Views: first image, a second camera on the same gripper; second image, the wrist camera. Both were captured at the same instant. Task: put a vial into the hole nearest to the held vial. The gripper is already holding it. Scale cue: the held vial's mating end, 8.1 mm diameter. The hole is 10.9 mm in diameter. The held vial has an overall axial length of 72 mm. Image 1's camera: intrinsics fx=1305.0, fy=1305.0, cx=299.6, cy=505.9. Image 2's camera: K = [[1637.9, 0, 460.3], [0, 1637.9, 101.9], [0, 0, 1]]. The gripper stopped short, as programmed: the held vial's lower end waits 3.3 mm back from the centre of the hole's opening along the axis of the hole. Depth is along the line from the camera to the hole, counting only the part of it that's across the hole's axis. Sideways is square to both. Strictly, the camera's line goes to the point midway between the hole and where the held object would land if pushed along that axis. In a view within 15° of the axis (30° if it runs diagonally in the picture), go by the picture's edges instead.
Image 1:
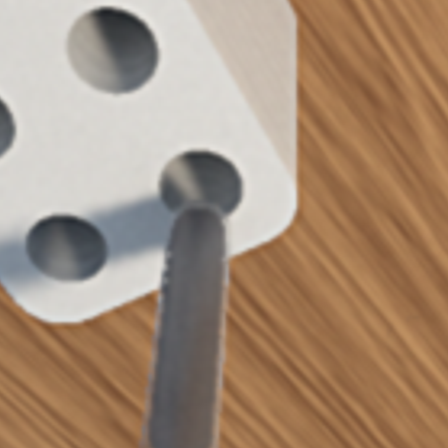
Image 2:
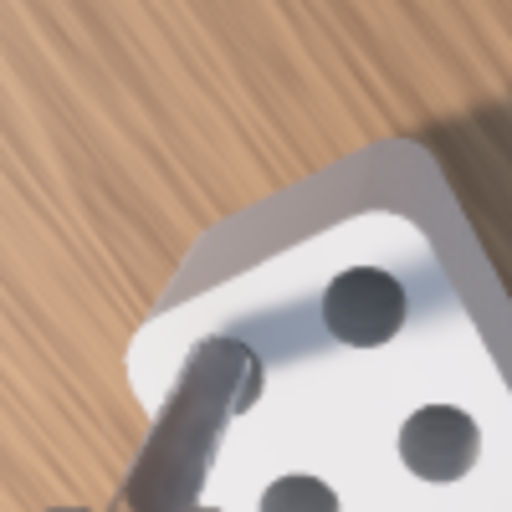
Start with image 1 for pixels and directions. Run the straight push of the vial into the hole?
No. Move the vial 3.3 mm toward the camera. Then slide it straight in.
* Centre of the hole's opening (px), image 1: (201, 187)
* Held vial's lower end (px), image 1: (199, 224)
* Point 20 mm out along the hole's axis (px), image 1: (192, 282)
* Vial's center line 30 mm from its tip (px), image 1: (185, 378)
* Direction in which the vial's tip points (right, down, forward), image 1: [0.00, -0.72, 0.69]
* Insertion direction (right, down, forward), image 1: [0.00, -0.72, 0.69]
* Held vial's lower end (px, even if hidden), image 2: (219, 361)
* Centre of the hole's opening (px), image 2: (222, 378)
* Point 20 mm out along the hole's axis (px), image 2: (196, 438)
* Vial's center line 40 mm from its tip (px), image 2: (158, 494)
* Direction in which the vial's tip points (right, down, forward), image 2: [0.01, -0.18, 0.98]
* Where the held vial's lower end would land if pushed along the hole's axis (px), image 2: (222, 353)
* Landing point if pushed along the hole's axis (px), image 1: (201, 210)

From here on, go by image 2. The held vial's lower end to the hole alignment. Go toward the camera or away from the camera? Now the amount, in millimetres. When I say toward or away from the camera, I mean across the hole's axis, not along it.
Away, 3.1 mm

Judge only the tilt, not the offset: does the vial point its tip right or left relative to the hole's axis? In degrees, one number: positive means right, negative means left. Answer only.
0

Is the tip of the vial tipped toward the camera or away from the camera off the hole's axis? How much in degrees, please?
0°

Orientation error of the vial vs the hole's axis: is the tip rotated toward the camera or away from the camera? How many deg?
0°
